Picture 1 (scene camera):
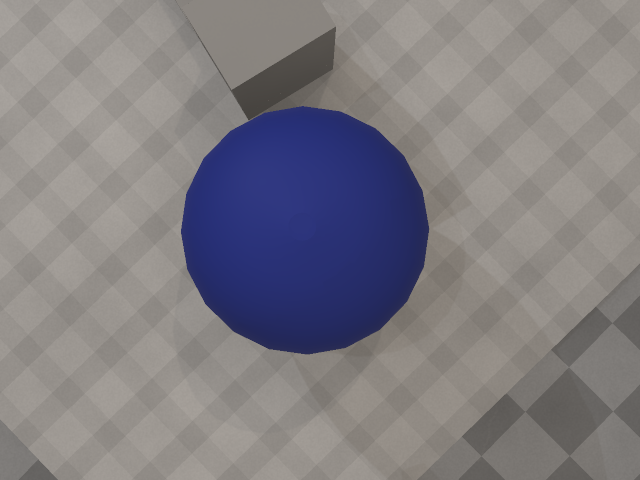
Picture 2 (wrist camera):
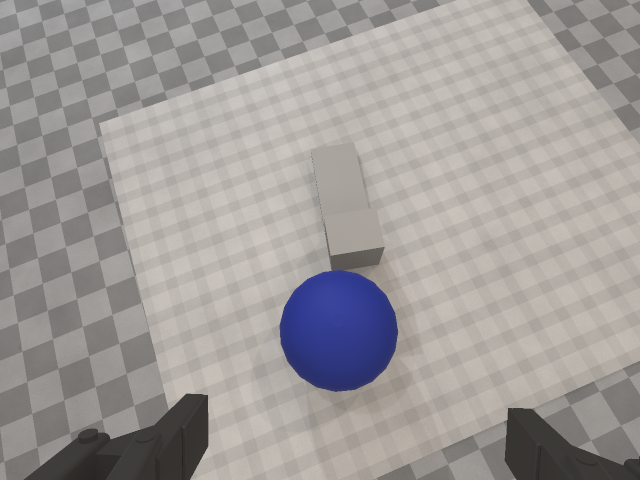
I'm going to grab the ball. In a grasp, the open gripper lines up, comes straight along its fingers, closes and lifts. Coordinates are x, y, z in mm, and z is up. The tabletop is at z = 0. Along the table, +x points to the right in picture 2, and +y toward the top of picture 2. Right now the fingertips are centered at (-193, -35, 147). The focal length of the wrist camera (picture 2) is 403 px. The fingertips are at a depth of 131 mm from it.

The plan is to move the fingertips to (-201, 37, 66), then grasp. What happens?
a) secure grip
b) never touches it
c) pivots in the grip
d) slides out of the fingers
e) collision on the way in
d
